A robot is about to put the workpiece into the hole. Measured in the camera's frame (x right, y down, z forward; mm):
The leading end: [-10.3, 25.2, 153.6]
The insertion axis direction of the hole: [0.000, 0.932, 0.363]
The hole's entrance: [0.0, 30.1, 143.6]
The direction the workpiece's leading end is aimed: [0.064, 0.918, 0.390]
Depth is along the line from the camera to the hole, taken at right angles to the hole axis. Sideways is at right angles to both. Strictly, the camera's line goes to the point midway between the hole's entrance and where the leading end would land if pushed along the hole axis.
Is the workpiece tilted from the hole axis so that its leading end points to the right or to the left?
Right
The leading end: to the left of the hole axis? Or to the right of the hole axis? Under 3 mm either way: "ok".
Left
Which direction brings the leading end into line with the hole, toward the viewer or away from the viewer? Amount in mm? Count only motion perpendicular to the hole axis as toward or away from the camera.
12 mm toward
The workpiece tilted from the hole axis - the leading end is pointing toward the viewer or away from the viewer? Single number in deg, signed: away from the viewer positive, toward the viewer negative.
1.6
